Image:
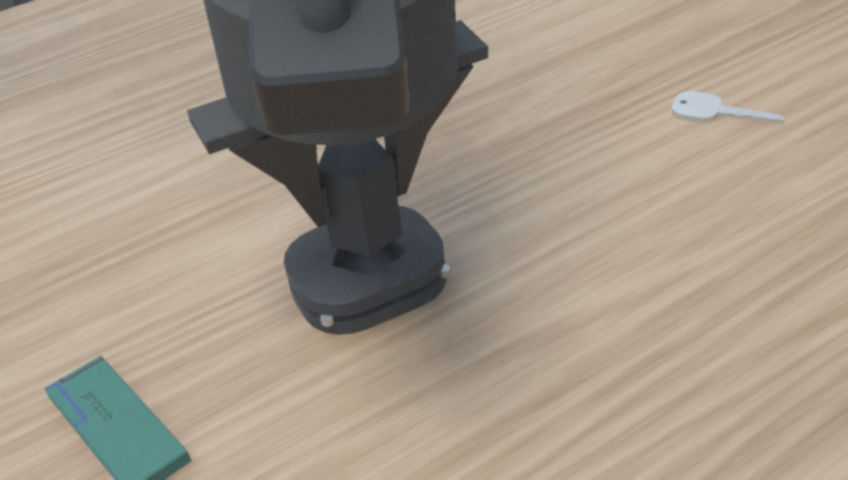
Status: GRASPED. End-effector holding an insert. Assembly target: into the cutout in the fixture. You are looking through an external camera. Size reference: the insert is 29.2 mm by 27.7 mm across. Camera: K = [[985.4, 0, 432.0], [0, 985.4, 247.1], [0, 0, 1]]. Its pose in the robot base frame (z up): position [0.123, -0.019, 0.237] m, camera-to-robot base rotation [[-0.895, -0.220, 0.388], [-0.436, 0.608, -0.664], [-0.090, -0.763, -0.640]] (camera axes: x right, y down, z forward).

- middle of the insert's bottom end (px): (365, 232)
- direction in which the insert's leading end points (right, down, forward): [0.08, 0.76, 0.65]
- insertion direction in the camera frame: [0.09, 0.76, 0.64]
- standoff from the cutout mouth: 9.7 mm
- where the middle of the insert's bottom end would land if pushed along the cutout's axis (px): (368, 251)
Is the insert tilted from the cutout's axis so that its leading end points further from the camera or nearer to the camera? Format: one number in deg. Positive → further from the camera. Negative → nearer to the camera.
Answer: 0
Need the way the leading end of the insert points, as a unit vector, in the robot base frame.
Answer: [0.01, 0.00, -1.00]
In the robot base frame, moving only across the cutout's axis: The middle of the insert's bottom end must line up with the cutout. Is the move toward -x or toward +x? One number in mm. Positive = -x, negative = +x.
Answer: -0.3
